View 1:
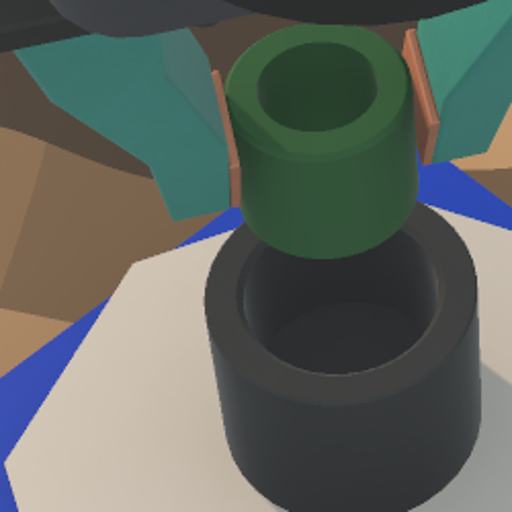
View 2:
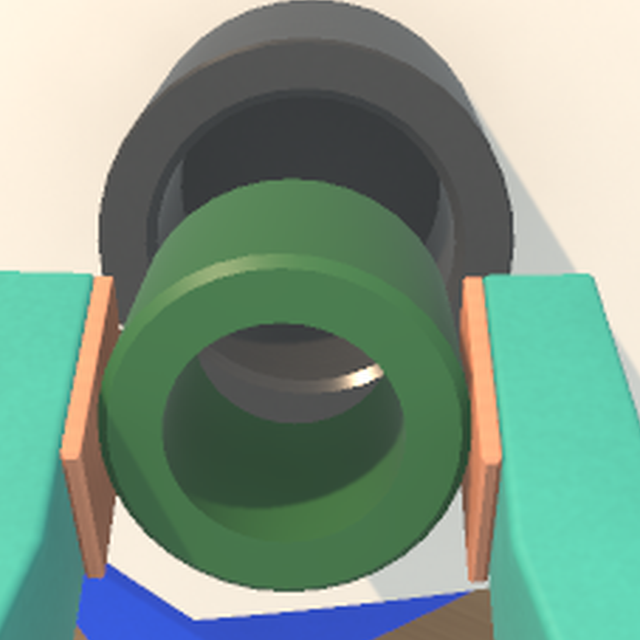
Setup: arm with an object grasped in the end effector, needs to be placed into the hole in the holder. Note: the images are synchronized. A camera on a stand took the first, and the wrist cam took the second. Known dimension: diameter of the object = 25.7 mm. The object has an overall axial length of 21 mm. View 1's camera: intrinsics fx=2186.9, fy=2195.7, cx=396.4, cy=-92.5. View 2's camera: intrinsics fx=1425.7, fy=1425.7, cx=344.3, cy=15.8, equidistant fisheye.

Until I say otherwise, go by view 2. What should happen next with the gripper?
It's lined up and straight, so slide it straight in.
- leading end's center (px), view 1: (328, 186)
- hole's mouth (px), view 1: (340, 288)
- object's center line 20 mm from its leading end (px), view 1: (317, 90)
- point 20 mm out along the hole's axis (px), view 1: (331, 201)
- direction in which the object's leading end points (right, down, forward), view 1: [0.05, 0.74, 0.67]
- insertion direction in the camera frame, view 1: [0.05, 0.74, 0.67]
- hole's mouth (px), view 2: (305, 245)
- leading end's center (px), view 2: (293, 331)
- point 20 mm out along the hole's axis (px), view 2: (299, 314)
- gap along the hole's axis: 2.3 cm
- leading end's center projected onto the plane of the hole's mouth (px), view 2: (301, 248)
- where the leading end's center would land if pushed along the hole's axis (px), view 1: (338, 290)
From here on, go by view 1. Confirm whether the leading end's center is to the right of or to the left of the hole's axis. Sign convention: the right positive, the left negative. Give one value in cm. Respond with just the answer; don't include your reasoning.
0.0
